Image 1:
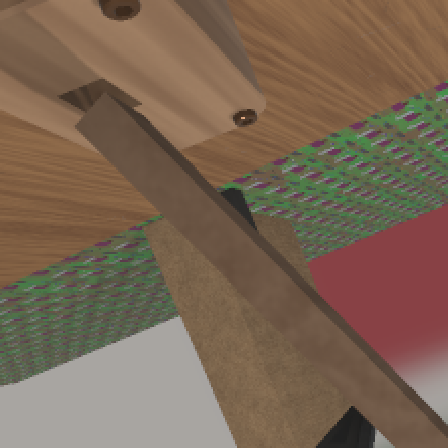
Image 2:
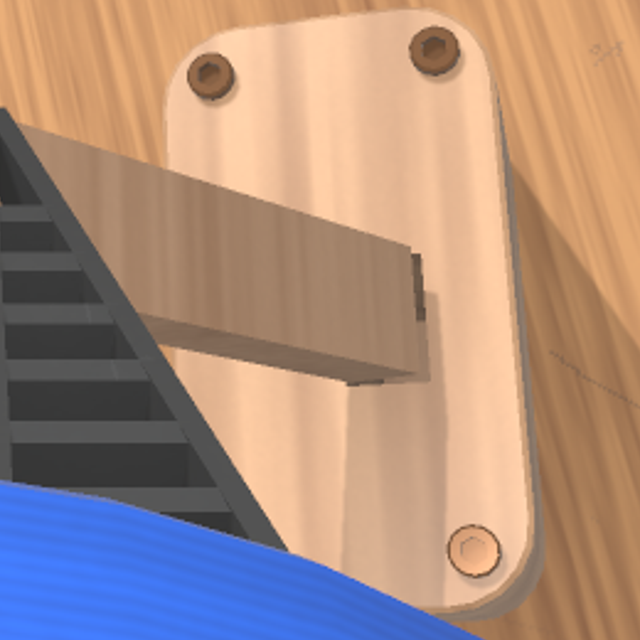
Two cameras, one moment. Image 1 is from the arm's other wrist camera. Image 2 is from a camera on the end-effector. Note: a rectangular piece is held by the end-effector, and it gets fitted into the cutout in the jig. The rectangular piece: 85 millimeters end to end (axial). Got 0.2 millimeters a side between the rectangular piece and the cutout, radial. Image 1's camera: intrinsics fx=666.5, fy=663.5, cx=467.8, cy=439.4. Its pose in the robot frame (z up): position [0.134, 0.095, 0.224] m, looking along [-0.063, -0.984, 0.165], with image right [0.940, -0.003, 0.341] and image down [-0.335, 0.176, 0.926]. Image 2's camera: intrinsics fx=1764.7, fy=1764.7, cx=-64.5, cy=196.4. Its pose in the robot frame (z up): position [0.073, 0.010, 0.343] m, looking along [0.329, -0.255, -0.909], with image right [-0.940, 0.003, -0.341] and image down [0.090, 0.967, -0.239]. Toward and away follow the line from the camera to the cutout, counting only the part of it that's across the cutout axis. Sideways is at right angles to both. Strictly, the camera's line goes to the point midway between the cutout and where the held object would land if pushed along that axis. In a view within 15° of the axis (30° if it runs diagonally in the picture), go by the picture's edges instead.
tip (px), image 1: (110, 120)
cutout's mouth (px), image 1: (102, 100)
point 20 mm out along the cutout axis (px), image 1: (153, 219)
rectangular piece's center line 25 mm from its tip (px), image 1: (223, 234)
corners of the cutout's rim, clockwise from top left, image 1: (56, 96), (103, 77), (142, 103), (101, 120)
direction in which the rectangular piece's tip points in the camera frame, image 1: [-0.69, -0.71, -0.12]
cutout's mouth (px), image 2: (383, 319)
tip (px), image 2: (380, 315)
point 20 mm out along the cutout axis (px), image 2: (358, 279)
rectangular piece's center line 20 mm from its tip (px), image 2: (261, 284)
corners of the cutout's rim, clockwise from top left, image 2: (338, 259), (421, 252), (430, 382), (346, 386)
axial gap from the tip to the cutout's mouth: 3.4 mm
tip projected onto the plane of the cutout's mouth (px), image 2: (383, 321)
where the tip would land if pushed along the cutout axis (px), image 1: (101, 100)
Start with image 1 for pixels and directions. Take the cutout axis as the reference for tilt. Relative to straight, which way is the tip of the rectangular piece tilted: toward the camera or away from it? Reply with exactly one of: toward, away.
away
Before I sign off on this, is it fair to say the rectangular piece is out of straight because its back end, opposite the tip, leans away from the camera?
No
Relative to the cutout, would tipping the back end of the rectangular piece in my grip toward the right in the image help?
No
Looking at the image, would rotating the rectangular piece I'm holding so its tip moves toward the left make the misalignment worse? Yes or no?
Yes
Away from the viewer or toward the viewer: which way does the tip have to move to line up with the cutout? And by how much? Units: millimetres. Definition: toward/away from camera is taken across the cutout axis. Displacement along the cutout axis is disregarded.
0.2 mm away
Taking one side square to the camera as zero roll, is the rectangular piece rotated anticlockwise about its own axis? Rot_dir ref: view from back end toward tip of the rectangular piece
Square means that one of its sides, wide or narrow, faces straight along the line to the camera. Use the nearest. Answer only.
yes
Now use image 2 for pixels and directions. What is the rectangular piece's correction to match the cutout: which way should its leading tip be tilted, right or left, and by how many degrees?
Left, 24 degrees
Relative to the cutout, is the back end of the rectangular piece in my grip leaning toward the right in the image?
No
